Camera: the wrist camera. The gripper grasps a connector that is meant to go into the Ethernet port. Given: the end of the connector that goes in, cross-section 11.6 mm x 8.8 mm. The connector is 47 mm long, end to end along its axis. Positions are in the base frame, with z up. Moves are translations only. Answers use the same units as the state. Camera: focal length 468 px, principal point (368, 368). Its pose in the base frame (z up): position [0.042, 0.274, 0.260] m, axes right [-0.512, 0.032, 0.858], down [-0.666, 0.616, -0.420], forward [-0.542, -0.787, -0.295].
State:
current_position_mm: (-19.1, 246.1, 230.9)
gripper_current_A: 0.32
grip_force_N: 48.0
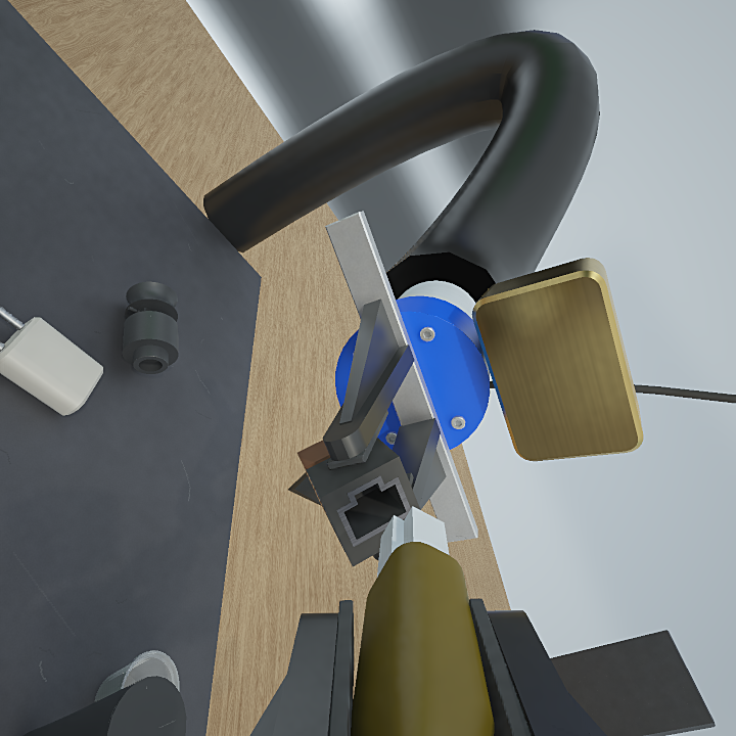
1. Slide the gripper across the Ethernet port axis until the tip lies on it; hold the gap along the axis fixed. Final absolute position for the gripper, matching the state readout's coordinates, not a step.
(-17.0, 246.8, 228.6)
